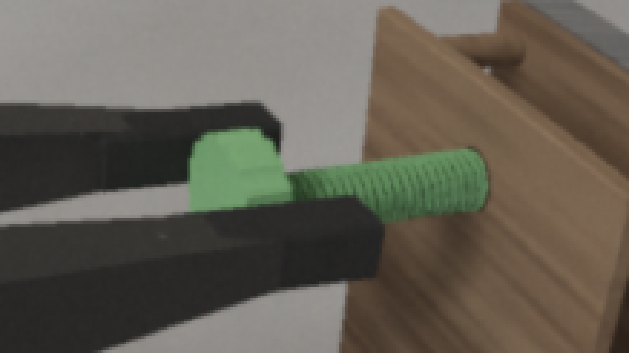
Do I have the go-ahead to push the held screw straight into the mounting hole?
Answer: Yes. It's lined up and straight, so guide it straight in.
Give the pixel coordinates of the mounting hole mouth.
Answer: (473, 179)
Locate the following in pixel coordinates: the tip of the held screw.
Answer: (472, 179)
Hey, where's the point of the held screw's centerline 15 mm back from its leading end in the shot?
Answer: (367, 193)
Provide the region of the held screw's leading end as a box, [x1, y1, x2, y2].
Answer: [456, 149, 489, 209]
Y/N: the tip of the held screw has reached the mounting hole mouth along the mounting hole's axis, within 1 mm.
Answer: yes
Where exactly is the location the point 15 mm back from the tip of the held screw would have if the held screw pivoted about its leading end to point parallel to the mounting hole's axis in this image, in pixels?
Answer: (367, 193)
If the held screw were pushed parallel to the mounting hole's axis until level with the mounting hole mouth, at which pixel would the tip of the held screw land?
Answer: (473, 179)
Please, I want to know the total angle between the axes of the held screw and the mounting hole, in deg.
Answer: 0.1 degrees
